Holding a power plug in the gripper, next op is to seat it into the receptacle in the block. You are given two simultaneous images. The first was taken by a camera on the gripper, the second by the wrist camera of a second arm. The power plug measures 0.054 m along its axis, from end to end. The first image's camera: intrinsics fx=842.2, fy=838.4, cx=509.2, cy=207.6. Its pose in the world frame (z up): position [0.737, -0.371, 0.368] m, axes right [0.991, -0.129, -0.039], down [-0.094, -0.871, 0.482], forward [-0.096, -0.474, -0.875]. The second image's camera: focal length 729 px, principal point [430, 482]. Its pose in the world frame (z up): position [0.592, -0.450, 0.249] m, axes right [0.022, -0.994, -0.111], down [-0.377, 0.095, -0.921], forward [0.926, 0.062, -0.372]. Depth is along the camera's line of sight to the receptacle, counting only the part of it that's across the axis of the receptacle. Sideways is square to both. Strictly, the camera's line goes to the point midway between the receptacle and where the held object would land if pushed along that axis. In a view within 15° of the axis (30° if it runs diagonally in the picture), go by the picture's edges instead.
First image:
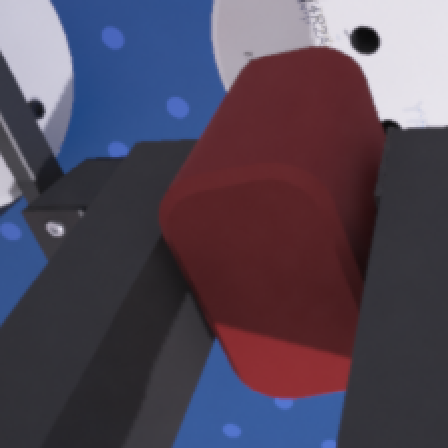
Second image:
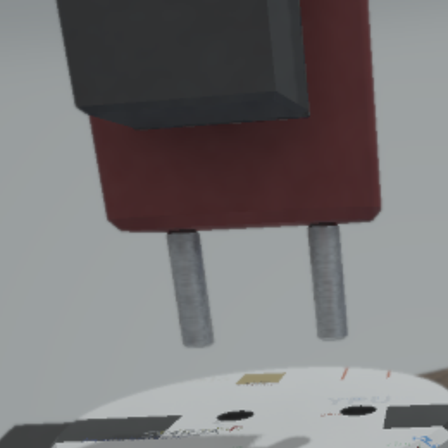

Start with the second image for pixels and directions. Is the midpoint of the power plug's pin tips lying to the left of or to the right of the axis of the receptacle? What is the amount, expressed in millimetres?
Left, 3.1 mm
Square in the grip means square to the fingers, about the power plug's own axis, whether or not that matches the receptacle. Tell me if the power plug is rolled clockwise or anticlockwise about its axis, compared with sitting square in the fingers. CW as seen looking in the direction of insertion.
Anticlockwise
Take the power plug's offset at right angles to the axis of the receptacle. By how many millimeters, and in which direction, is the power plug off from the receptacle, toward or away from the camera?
3.9 mm toward the camera
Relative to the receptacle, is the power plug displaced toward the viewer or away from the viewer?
Toward the viewer
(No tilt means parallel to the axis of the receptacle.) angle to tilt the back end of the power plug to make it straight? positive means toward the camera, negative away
+4°
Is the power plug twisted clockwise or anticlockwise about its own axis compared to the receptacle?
Anticlockwise
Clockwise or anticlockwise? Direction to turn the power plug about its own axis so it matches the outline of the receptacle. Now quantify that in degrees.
Clockwise, 3°
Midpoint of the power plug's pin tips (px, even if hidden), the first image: [339, 107]
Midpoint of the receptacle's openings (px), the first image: [377, 87]
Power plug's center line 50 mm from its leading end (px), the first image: [285, 277]
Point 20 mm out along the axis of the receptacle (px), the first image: [358, 137]
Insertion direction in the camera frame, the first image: [0.03, -0.54, 0.84]
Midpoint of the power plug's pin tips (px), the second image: [266, 343]
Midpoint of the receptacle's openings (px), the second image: [296, 413]
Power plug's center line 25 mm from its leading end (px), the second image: [244, 151]
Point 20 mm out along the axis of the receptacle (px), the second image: [281, 279]
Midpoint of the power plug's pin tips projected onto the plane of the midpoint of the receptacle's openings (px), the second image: [276, 422]
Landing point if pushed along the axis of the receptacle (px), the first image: [351, 79]
